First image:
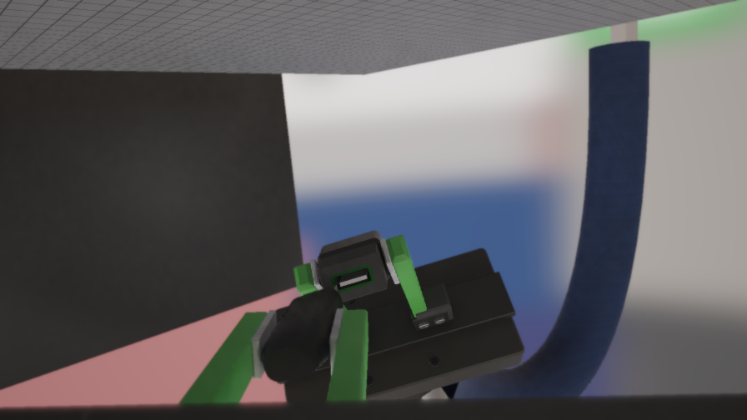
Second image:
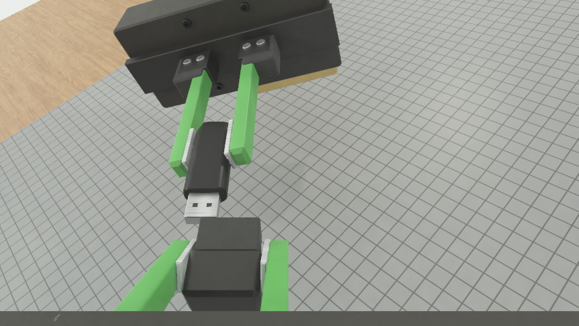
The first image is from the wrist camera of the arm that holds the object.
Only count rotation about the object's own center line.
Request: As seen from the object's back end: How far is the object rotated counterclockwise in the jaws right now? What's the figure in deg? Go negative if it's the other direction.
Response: 17

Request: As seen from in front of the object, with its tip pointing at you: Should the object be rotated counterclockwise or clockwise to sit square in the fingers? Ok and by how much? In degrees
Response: Counterclockwise, 17°

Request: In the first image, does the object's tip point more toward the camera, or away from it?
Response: Away

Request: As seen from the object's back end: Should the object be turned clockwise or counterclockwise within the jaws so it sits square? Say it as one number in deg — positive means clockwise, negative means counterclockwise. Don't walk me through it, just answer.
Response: 17
